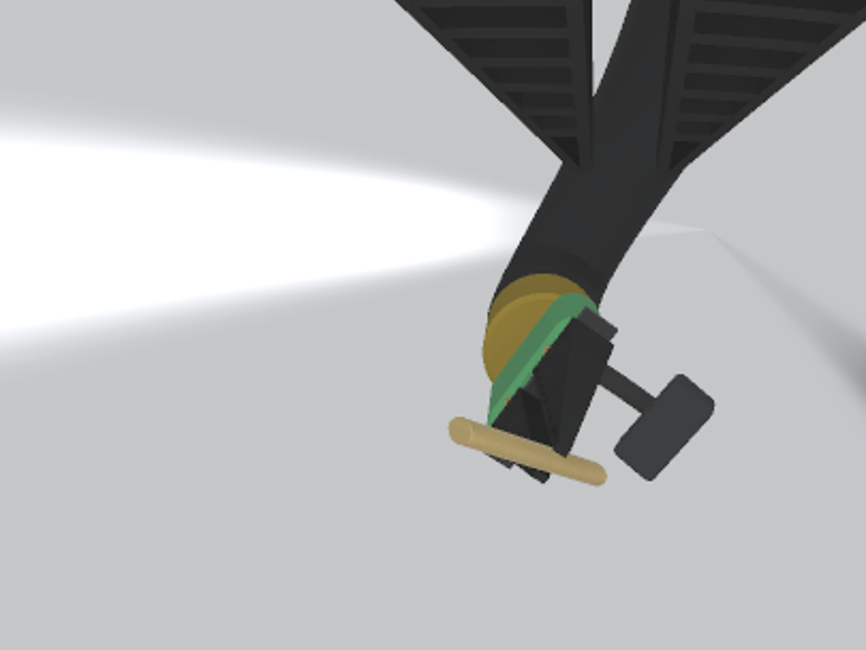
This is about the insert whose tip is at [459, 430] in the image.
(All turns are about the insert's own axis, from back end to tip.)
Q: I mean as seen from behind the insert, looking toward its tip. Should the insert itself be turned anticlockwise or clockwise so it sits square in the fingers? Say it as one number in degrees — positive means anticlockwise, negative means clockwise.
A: 19

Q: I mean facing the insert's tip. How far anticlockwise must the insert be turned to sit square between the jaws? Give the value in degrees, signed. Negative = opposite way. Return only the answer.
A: -19
